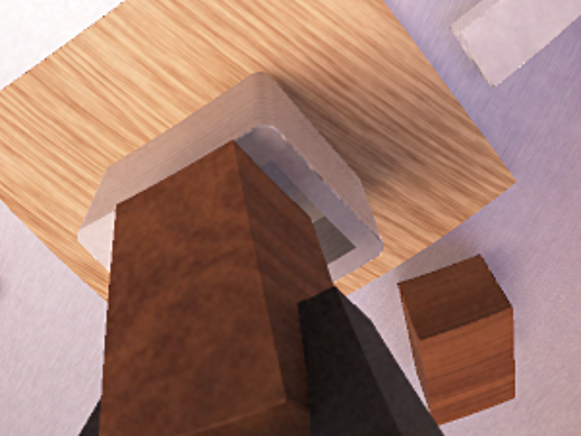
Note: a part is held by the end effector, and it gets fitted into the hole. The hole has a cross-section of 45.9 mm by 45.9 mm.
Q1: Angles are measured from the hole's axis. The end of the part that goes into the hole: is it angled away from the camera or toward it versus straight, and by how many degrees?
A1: Toward the camera, 8°
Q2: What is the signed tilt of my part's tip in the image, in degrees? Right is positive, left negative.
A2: -7°
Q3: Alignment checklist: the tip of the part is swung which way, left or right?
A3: left
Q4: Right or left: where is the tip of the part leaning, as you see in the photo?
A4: left
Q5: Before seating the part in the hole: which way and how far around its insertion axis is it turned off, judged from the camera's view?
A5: clockwise 2°
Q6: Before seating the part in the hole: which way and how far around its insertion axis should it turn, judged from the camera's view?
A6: counterclockwise 2°
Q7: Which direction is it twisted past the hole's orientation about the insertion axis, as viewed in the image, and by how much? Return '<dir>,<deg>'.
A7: clockwise,2
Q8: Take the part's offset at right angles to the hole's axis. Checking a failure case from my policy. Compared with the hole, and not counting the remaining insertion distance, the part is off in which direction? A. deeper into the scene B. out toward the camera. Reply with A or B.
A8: B
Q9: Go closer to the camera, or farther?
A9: Farther.
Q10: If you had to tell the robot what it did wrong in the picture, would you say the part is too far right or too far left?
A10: I'd say it's too far left.
